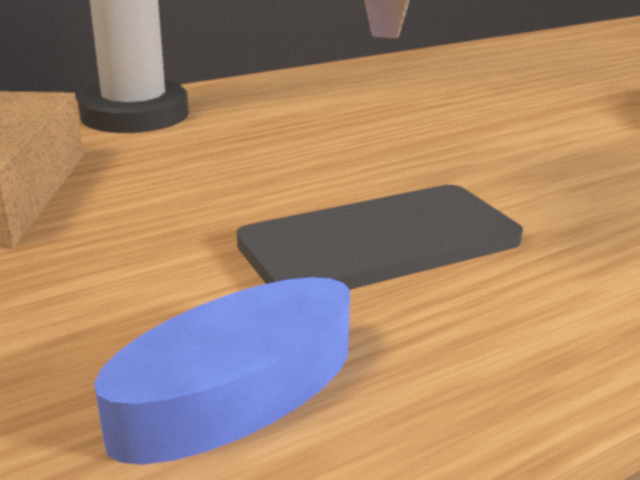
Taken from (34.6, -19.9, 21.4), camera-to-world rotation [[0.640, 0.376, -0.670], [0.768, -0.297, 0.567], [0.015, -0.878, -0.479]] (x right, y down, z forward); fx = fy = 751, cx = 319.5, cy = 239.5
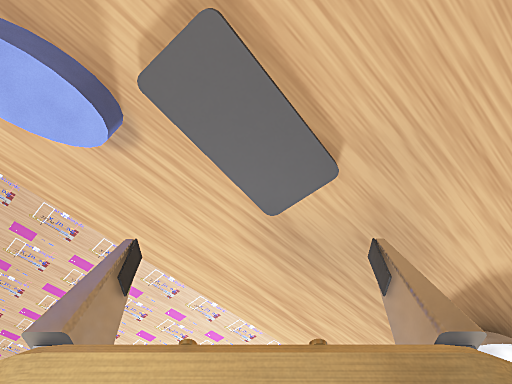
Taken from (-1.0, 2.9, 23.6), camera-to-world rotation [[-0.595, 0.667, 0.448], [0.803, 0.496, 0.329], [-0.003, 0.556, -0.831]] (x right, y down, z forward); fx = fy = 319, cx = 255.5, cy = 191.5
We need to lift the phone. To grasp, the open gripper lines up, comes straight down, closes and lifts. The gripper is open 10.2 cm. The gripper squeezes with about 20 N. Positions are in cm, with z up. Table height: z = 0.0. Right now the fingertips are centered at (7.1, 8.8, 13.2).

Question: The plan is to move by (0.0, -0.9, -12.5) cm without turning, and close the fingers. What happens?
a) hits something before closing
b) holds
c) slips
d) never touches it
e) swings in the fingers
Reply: a

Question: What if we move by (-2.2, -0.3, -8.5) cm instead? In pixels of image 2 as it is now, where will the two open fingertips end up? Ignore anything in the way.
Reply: (191, 131) and (353, 131)

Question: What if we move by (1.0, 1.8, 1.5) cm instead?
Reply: (158, 303) and (390, 303)

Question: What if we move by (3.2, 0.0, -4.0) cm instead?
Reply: (137, 231) and (309, 231)

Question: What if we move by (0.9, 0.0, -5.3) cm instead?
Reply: (160, 194) and (332, 194)
